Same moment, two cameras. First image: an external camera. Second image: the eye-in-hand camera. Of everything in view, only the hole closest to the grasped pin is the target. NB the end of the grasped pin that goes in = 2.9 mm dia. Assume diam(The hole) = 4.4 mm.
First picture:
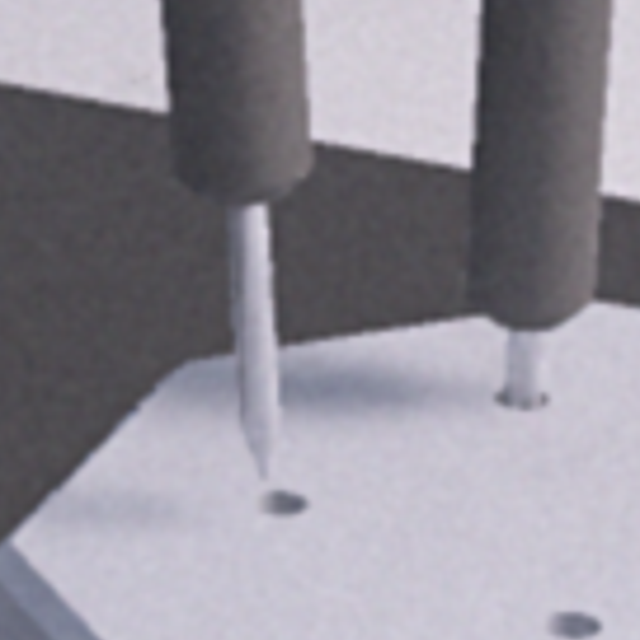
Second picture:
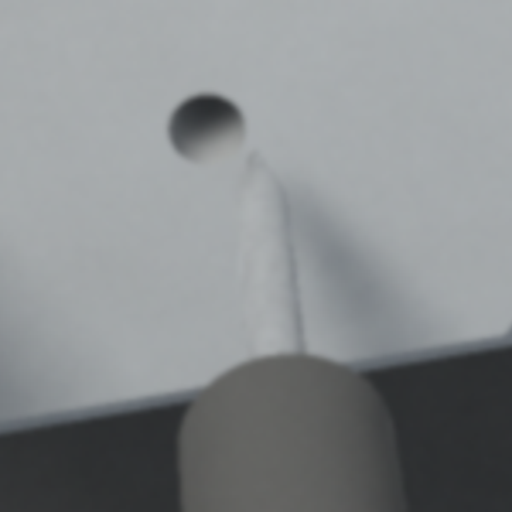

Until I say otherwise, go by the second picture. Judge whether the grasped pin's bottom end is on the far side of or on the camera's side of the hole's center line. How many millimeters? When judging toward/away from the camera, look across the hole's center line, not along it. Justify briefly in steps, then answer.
The second picture: leading end at (254, 153), hole at (207, 129)
The first picture: leading end at (264, 479), hole at (280, 503)
Let g be the gap along the axis, d the offset away from the second picture's camera, and s the offset to the right in the second picture
s ≈ 2.6 mm
In the second picture it looks 1.2 mm out along the axis: 0.46 g + 0.89 d - 0.02 s = 1.2
In the first picture it looks 1.7 mm out along the axis: 0.9 g + 0.22 d - 0.36 s = 1.7
Solving: g = 3.0 mm, d = -0.1 mm
Final answer: 0.1 mm to the camera's side
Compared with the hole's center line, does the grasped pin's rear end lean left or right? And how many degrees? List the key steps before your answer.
Leading end at (254, 153)
20 mm back along its center line: (279, 378)
If it were straight, that would be at (255, 352)
The difference has a component of 24.4 px right
At about 20.74 px/mm, that's 24.4 / 20.74 = 1.2 mm
Its rear end leans asin(1.2 / 20) = 3° that way, so its leading end points left
Final answer: 3° right
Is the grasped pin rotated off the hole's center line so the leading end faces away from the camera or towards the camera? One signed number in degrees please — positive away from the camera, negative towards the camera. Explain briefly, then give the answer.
Leading end at (254, 153)
20 mm back along its center line: (279, 378)
If it were straight, that would be at (255, 352)
The difference has a component of 26.5 px away from the camera
At about 18.42 px/mm, that's 26.5 / 18.42 = 1.4 mm
Its rear end leans asin(1.4 / 20) = 4° that way, so its leading end points towards the camera
Final answer: -4
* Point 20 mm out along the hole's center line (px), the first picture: (289, 255)
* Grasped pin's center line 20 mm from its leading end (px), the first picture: (246, 229)
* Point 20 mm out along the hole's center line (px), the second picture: (201, 321)
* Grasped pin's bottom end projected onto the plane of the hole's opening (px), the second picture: (254, 127)
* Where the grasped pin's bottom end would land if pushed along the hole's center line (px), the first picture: (263, 516)
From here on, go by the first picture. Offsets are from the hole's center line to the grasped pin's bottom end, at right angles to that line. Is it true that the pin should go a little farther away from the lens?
Yes
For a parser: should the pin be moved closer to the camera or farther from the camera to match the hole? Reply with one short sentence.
It should be moved farther from the camera.
